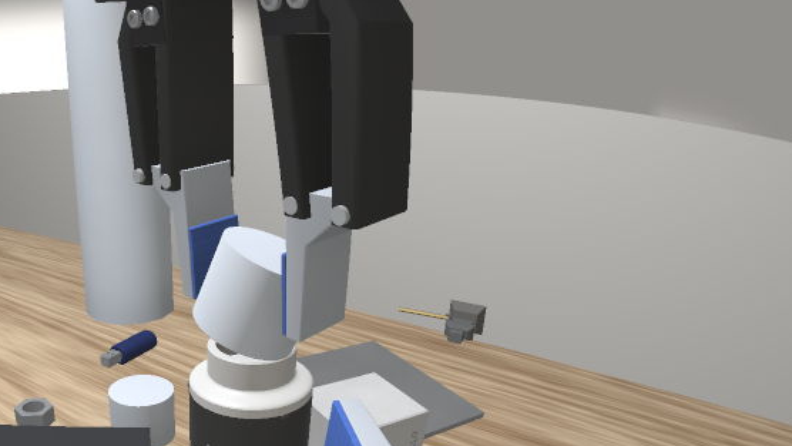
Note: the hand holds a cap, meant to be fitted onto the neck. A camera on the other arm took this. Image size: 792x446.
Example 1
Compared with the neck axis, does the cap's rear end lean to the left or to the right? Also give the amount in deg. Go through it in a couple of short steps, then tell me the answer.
Leading end at (242, 329)
20 mm back along its center line: (267, 273)
If it were straight, that would be at (243, 268)
The difference has a component of 24.0 px to the right
At about 3.31 px/mm, that's 24.0 / 3.31 = 7.3 mm
Its rear end leans asin(7.3 / 20) = 21° that way, so its leading end points to the left
So: Right, 21 deg

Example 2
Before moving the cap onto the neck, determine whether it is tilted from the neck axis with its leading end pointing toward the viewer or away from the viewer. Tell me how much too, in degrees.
Away, 3 deg

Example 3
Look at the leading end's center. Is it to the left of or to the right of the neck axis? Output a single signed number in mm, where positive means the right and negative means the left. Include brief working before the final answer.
Leading end at (242, 329), neck at (252, 342)
Gap along the axis ≈ 6.8 mm
Pushed straight on, it lands at (242, 348)
Its miss has a component of 9.5 px to the left
Scale that way ≈ 3.11 px/mm
Offset = 9.5 / 3.11 = 3.1 mm
So: -3.1

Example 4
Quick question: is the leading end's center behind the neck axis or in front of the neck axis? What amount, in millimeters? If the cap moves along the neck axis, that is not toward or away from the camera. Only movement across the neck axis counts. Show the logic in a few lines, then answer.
Leading end at (242, 329), neck at (252, 342)
Gap along the axis ≈ 6.8 mm
Pushed straight on, it lands at (242, 348)
Its miss has a component of 5.9 px toward the viewer
Scale that way ≈ 1.32 px/mm
Offset = 5.9 / 1.32 = 4.5 mm
So: In front, 4.5 mm
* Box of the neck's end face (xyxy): [209, 326, 295, 362]
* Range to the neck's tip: 20.4 cm
